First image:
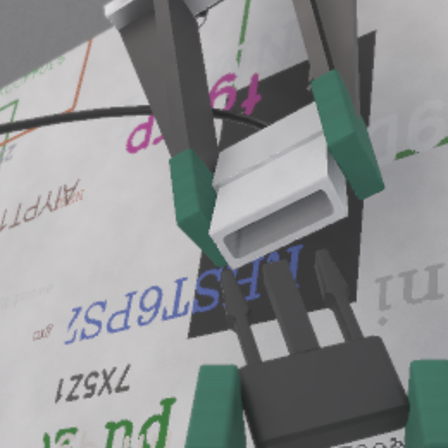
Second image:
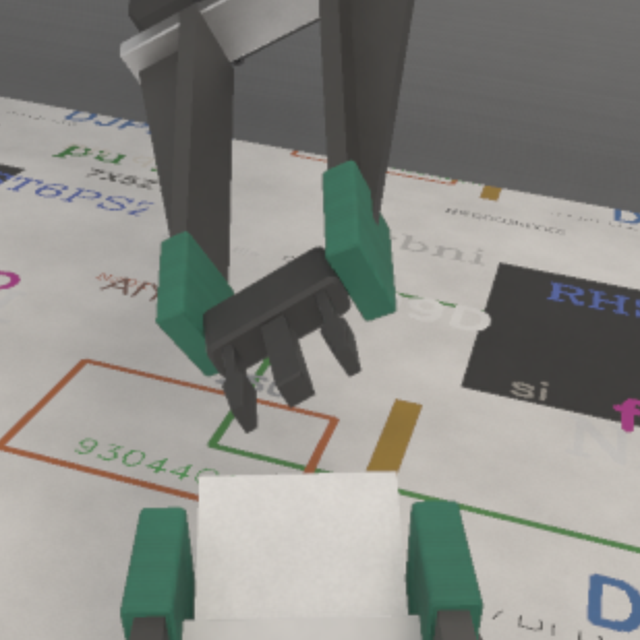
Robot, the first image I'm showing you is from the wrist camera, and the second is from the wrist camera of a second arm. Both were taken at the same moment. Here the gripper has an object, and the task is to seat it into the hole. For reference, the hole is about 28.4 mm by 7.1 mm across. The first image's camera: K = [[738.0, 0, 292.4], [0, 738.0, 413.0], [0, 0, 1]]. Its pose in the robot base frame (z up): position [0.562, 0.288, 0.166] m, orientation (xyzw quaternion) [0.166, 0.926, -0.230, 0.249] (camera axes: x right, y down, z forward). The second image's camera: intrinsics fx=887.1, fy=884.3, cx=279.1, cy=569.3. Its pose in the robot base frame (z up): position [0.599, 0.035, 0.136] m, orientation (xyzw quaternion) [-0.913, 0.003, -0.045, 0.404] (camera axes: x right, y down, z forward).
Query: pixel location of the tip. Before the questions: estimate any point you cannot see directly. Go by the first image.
(274, 269)
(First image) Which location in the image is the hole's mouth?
(277, 225)
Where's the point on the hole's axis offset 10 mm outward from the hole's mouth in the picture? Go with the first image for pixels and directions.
(276, 245)
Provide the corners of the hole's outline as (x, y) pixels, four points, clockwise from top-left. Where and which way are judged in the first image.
(220, 238), (323, 187), (336, 212), (235, 260)
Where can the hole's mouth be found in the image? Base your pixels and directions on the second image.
(298, 490)
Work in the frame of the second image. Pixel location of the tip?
(295, 391)
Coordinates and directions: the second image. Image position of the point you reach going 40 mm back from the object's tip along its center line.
(271, 303)
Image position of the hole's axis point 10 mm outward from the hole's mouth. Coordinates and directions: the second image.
(296, 442)
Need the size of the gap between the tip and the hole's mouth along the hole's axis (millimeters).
21.2 mm
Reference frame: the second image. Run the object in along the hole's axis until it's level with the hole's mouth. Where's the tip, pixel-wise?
(298, 490)
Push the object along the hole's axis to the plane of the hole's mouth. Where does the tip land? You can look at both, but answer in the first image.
(277, 225)
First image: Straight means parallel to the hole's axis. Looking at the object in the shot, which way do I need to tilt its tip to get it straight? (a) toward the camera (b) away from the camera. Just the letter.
b
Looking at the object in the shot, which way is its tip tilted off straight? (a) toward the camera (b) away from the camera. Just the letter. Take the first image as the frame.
a
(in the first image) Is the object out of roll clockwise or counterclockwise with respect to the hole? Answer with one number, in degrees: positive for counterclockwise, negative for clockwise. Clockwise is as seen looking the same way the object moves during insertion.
-25
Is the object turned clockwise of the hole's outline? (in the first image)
Yes.
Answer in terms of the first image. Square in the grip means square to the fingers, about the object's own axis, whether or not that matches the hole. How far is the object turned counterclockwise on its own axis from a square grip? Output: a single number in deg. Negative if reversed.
-3
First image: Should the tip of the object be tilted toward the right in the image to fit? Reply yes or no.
yes
